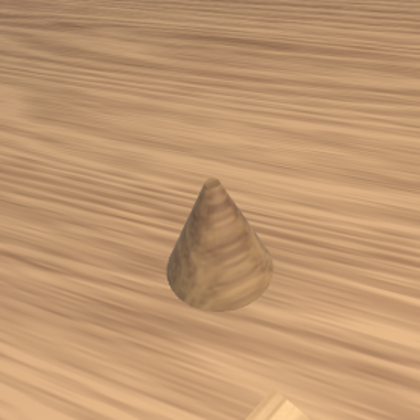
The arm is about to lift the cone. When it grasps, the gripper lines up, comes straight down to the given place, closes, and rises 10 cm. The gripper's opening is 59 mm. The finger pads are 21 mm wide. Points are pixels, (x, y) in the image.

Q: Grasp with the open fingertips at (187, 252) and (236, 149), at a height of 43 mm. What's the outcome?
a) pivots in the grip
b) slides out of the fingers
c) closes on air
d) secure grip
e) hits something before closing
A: d
